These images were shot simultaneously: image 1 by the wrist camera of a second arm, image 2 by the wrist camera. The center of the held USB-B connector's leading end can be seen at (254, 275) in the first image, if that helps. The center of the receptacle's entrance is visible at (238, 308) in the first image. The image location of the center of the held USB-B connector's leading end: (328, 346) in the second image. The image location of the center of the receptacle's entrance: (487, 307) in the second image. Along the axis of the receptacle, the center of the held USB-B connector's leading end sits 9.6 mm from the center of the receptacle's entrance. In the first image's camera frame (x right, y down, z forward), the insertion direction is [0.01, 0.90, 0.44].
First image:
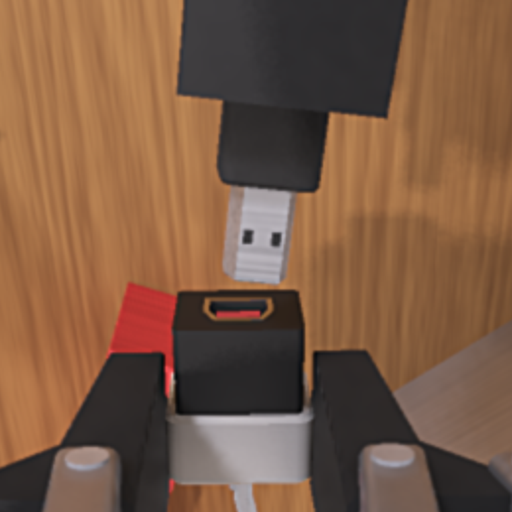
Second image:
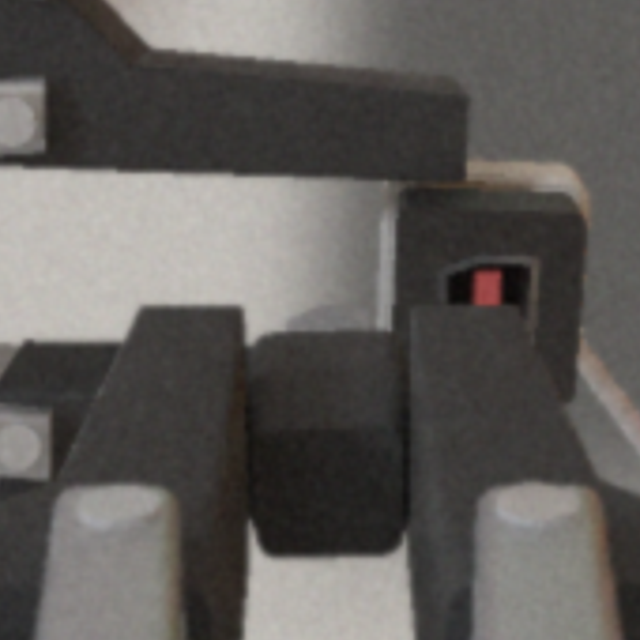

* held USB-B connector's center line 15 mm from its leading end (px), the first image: (268, 156)
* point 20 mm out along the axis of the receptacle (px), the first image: (236, 171)
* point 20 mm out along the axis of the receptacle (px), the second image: (496, 357)
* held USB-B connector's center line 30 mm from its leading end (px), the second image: (328, 484)
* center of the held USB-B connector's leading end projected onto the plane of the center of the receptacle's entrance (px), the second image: (332, 323)
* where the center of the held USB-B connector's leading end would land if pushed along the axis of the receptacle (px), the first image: (254, 345)
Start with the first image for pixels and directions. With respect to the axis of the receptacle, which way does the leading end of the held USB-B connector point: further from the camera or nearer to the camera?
nearer
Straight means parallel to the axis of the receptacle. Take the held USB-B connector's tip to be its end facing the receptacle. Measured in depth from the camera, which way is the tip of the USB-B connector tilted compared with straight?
Toward the camera
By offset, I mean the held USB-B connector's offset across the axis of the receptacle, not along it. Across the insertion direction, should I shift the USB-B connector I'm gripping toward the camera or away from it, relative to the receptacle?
I should shift it away from the camera.
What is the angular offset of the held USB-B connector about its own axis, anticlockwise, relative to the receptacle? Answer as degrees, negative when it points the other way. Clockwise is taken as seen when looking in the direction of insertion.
3
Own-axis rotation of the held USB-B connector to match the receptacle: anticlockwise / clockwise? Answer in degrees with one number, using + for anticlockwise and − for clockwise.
-3
